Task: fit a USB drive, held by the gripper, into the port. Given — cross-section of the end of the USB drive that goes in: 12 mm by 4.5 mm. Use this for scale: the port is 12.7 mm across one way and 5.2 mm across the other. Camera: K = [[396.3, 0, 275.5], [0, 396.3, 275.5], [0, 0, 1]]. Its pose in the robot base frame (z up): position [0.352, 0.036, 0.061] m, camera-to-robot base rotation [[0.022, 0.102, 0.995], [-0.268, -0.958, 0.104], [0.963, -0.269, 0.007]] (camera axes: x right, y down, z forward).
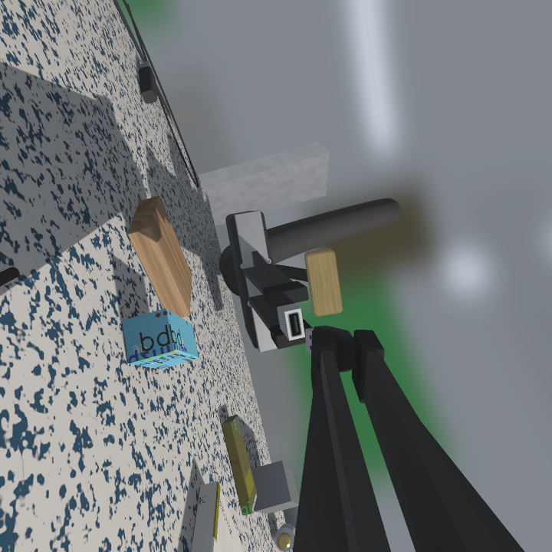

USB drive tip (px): [309, 340]
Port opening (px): [294, 324]
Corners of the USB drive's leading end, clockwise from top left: [305, 328], [313, 328], [313, 351], [305, 352]
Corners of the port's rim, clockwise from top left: [288, 314], [297, 312], [301, 334], [292, 336]
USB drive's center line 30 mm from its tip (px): [340, 350]
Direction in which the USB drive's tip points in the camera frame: [-0.37, 0.00, 0.93]
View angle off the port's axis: 21°
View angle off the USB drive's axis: 28°
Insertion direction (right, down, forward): [-0.20, -0.15, 0.97]
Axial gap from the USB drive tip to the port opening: 19.8 mm
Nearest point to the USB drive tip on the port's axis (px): [304, 335]
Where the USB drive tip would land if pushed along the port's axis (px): [299, 329]
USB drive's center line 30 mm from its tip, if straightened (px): [329, 361]
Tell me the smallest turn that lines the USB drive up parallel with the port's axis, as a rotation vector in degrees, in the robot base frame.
[4, -11, 5]
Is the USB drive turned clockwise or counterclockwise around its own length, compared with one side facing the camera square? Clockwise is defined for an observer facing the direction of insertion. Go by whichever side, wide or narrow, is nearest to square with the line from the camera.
Counterclockwise
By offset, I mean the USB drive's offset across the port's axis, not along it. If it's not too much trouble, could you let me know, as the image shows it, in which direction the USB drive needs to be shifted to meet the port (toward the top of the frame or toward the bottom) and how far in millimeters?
Toward the top of the frame, 2.7 mm
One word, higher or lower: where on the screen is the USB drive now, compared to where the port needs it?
lower
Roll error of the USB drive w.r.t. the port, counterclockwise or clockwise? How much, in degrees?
Clockwise, 10°
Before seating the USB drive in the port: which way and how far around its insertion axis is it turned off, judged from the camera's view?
clockwise 10°
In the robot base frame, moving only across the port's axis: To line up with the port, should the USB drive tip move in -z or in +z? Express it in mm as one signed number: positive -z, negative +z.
1.7
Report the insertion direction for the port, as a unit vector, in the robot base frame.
[0.94, 0.30, -0.14]
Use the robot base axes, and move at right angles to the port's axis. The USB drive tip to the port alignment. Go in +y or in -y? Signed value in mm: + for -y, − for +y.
-3.1
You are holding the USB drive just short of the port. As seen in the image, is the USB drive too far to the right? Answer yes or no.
Yes
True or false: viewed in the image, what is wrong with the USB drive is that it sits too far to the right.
True
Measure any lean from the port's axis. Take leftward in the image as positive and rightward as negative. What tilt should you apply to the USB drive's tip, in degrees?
-10°
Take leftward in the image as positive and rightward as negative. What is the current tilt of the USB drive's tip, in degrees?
10°
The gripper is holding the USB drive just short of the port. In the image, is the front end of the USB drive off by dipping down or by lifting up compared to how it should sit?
down
